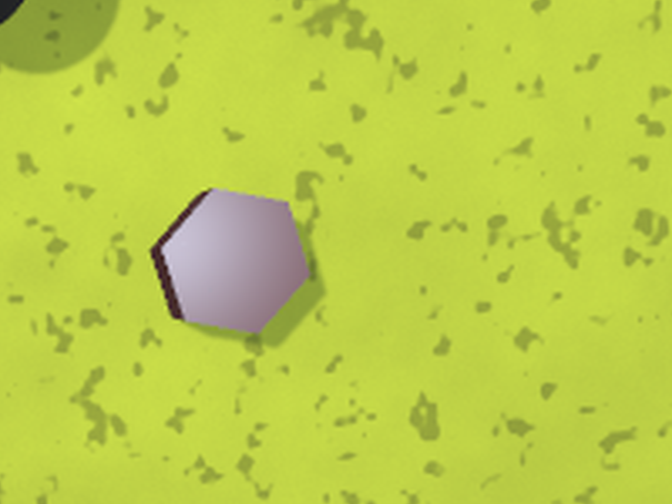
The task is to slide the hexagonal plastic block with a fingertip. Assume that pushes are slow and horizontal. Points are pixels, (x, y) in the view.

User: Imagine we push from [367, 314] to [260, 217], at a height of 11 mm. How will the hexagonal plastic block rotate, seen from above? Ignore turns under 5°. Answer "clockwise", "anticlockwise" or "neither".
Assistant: anticlockwise
